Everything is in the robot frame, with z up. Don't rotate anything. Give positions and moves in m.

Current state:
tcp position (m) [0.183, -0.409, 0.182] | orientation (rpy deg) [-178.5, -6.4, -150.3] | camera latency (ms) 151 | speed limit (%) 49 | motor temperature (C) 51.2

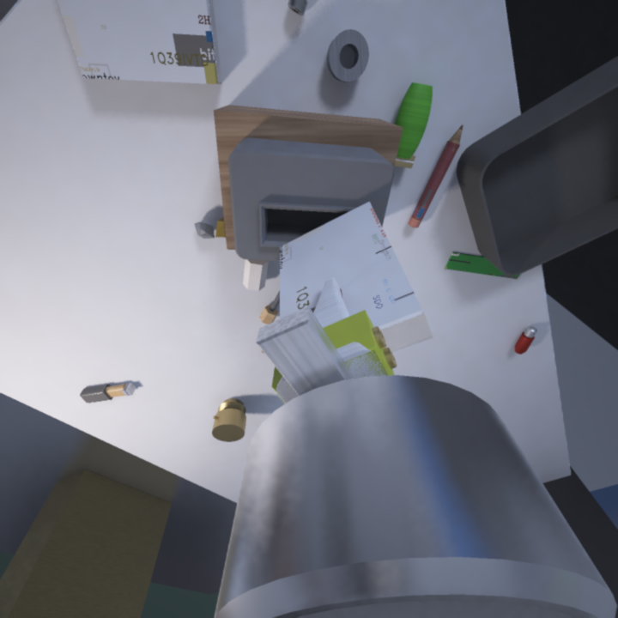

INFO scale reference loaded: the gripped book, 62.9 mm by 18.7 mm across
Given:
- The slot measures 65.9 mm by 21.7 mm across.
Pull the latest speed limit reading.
49%
